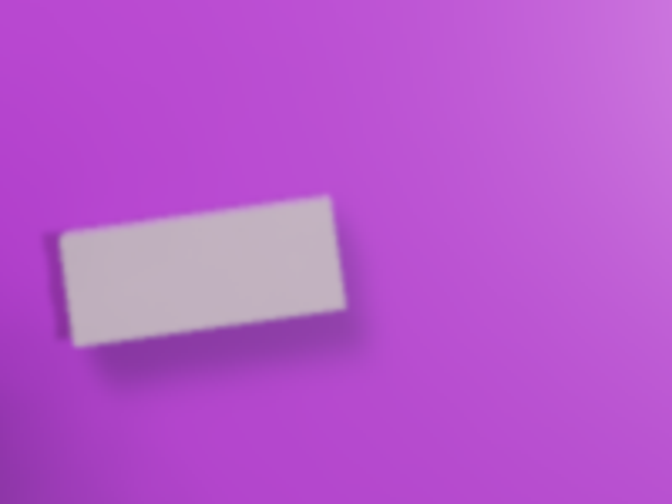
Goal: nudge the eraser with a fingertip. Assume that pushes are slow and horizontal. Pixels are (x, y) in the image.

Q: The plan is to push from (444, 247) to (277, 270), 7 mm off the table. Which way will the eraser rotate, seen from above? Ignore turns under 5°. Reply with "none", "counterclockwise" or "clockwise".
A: none
